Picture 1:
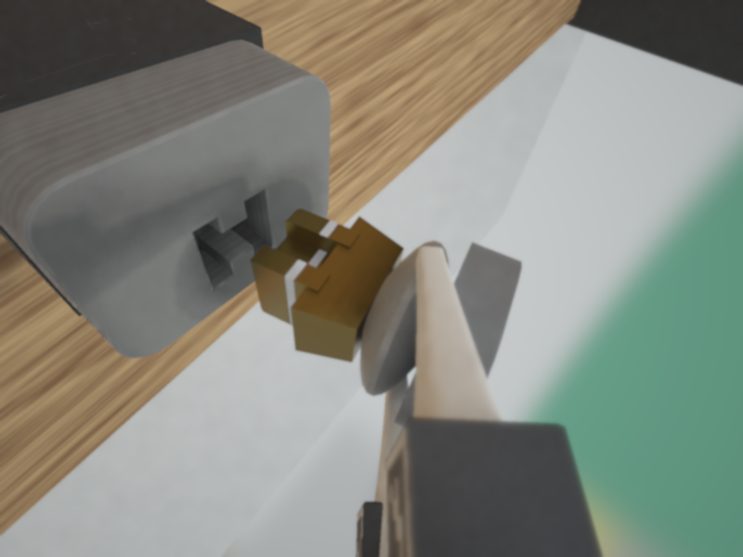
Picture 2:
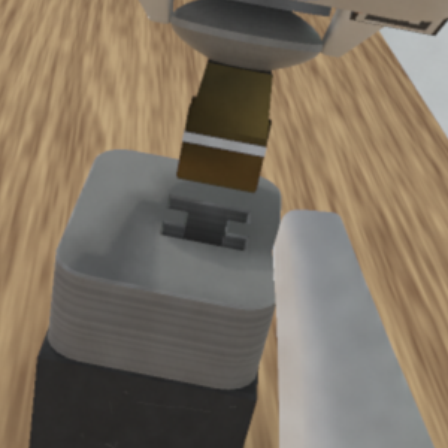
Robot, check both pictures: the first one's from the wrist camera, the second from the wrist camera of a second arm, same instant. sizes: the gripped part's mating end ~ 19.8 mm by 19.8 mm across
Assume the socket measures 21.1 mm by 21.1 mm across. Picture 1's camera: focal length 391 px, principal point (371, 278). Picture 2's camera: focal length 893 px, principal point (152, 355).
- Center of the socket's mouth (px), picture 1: (239, 241)
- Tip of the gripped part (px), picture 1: (278, 259)
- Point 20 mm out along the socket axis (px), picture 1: (295, 283)
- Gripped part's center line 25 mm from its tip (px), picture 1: (367, 299)
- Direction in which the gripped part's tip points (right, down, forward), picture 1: [-0.90, -0.39, 0.19]
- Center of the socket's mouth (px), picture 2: (206, 222)
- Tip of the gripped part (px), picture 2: (216, 177)
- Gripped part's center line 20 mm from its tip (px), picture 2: (233, 96)
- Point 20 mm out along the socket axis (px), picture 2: (222, 150)
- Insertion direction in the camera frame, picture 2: [-0.15, 0.78, 0.60]
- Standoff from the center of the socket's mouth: 11.5 mm
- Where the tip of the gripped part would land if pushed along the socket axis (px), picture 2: (208, 217)
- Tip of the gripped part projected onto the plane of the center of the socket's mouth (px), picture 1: (247, 236)

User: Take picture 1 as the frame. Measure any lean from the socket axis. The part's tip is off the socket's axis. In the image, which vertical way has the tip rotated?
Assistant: Down

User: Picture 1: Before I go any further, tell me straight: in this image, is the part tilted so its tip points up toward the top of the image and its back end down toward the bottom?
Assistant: No

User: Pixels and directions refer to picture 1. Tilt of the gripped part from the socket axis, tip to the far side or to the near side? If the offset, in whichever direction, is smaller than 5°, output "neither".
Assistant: Near side

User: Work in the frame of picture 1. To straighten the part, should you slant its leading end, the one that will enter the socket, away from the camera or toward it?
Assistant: away

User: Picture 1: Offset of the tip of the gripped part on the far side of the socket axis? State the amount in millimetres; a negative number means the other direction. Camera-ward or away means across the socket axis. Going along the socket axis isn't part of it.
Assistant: 1.2

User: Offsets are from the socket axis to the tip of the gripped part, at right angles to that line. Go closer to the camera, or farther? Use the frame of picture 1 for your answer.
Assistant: Closer.
